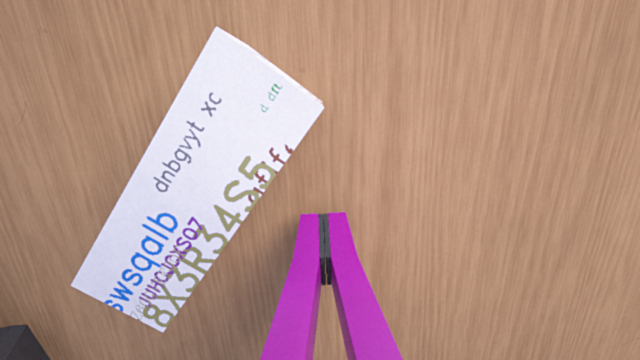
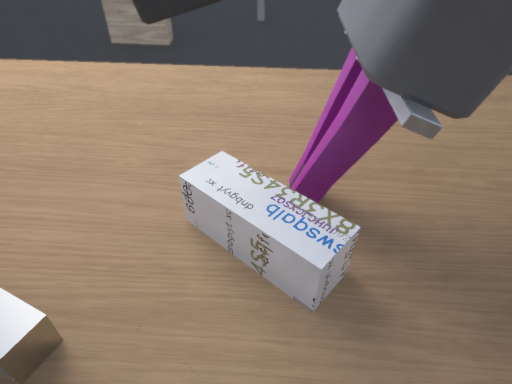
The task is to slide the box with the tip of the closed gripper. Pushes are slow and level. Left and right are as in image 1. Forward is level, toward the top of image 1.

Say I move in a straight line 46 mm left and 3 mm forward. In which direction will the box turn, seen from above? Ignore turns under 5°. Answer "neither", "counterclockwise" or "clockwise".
clockwise
